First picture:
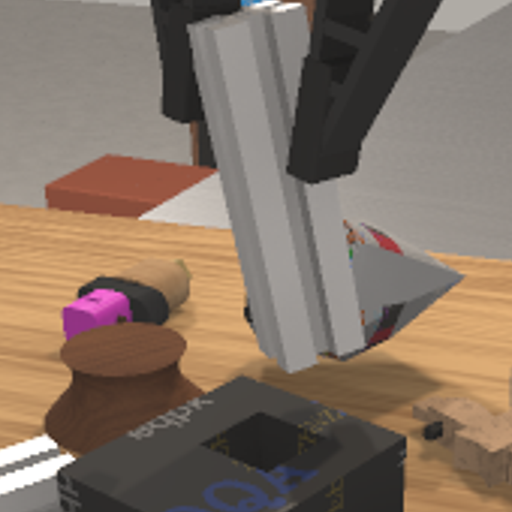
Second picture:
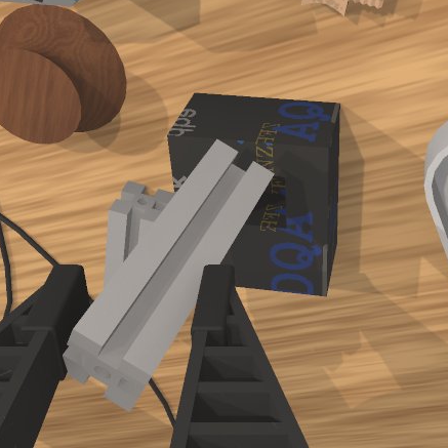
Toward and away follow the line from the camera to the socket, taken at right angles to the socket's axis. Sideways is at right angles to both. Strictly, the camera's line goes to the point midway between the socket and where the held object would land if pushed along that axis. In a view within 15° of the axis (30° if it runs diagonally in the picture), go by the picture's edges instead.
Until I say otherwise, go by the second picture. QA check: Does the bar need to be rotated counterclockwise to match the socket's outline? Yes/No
Yes
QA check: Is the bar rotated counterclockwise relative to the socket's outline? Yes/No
No
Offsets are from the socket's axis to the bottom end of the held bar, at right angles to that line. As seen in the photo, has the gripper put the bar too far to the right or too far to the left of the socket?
It has put it too far to the left.
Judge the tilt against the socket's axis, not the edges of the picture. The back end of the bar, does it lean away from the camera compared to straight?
Yes
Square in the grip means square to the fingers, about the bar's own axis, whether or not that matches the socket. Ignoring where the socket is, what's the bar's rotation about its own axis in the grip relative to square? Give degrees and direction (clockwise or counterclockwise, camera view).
25.4° clockwise
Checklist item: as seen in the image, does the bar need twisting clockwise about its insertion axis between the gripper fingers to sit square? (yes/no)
No
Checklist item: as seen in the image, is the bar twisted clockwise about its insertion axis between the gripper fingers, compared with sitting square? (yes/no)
Yes
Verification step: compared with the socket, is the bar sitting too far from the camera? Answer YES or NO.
NO
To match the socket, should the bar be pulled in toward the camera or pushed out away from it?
Pushed out
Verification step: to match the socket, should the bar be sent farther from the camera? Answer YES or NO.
YES
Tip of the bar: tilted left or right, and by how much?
Right by 7.4°
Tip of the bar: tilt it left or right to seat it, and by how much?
Left by 7.4°
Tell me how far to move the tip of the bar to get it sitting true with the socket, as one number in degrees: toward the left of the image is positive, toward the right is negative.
7.4°
